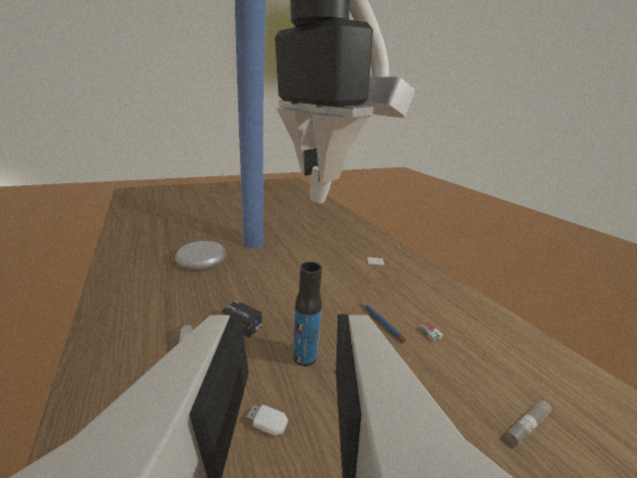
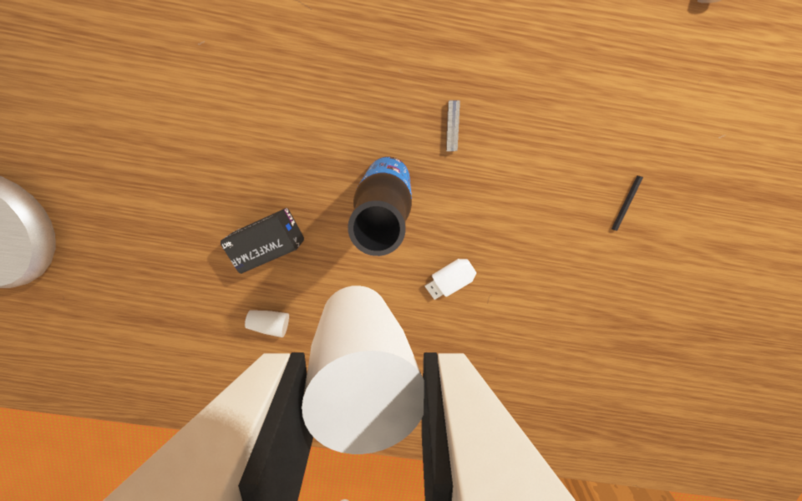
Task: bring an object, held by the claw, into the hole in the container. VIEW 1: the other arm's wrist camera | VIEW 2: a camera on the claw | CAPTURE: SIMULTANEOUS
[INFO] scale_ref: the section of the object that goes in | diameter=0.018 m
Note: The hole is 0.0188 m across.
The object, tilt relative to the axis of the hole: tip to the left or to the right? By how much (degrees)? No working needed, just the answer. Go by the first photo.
Left, 7 degrees
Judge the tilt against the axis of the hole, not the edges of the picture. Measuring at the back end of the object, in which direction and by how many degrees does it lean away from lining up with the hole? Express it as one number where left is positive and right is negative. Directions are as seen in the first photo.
-7°
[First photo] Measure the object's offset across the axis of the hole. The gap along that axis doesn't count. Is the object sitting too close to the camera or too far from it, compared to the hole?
Too far
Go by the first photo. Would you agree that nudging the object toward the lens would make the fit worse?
No
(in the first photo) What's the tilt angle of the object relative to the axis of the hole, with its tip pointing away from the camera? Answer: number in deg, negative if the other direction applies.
7
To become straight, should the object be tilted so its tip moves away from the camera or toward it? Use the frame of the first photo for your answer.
It should be tilted so its tip moves toward the camera.
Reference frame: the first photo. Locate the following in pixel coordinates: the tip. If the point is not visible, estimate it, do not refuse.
(317, 199)
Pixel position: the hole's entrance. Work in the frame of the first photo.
(311, 266)
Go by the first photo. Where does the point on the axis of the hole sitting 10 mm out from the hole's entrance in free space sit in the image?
(311, 258)
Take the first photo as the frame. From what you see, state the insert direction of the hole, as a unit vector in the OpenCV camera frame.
[-0.07, 0.90, 0.44]
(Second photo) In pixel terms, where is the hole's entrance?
(376, 229)
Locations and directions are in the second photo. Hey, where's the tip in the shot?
(355, 315)
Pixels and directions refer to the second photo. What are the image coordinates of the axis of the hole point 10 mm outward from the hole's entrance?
(375, 236)
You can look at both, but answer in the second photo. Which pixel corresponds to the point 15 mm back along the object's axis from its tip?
(360, 353)
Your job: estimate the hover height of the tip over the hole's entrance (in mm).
74 mm
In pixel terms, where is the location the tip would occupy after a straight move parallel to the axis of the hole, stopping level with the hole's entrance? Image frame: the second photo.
(376, 225)
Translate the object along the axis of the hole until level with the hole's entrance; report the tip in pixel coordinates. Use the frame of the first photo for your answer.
(312, 266)
